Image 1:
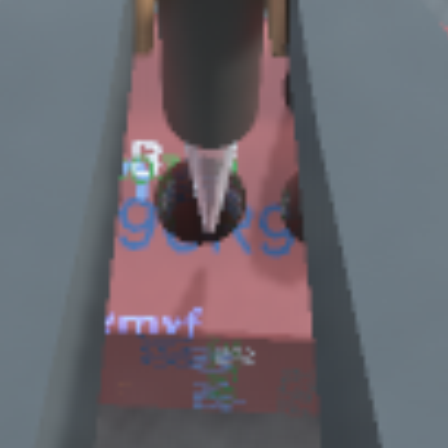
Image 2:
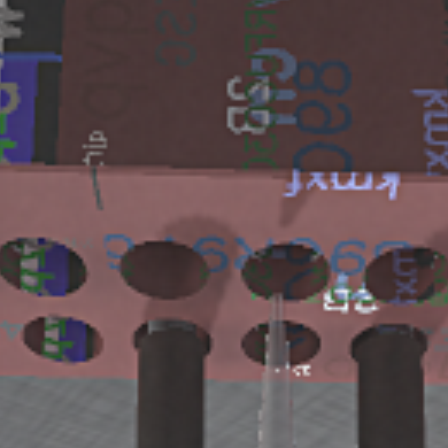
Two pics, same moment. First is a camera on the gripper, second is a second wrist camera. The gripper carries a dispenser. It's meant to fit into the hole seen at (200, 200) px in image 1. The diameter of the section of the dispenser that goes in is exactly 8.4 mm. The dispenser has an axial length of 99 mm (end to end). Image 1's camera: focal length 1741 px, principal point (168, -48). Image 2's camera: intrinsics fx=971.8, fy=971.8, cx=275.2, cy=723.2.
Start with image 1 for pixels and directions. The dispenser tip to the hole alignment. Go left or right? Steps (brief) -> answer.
Leading end at (209, 225), hole at (200, 200)
Gap along the axis ≈ 8.9 mm
Pushed straight in, it lands at (209, 246)
Its miss has a component of 9.3 px right
Scale that way ≈ 6.81 px/mm
Offset = 9.3 / 6.81 = 1.4 mm
So: Left
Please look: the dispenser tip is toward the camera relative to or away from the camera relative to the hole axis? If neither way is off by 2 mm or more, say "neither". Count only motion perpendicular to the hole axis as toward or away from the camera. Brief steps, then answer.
Image 1: leading end at (209, 225), hole at (200, 200)
Image 2: leading end at (277, 297), hole at (286, 274)
Let g be the gap along the axis, d the offset away from image 1's camera, and s the offset to the right in image 1
s ≈ 1.4 mm
In image 1 it looks -3.6 mm out along the axis: 0.34 g + 0.94 d - 0.01 s = -3.6
In image 2 it looks 3.0 mm out along the axis: 0.8 g + 0.59 d = 3.0
Solving: g = 9.0 mm, d = -7.1 mm
So: Toward
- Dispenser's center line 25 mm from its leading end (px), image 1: (210, 161)
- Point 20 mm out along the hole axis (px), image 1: (199, 150)
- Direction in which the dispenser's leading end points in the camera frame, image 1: [0.02, 0.47, 0.88]
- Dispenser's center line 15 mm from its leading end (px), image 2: (277, 391)
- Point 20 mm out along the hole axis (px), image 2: (286, 392)
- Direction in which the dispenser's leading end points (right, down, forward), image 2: [0.00, -0.98, 0.20]
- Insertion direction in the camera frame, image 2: [0.00, -0.98, 0.20]
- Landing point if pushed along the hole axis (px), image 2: (276, 242)
